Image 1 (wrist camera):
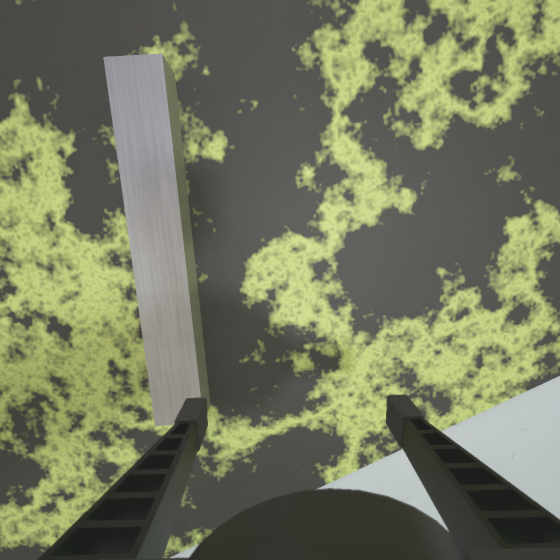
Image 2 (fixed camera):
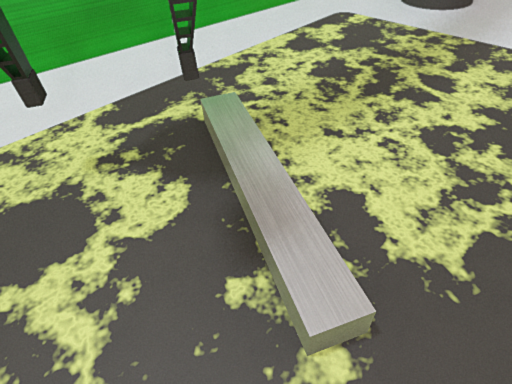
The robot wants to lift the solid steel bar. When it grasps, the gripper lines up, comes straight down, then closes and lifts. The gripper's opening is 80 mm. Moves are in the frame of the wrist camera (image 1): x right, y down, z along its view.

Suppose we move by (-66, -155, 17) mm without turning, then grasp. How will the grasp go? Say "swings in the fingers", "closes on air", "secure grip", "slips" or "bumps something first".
swings in the fingers
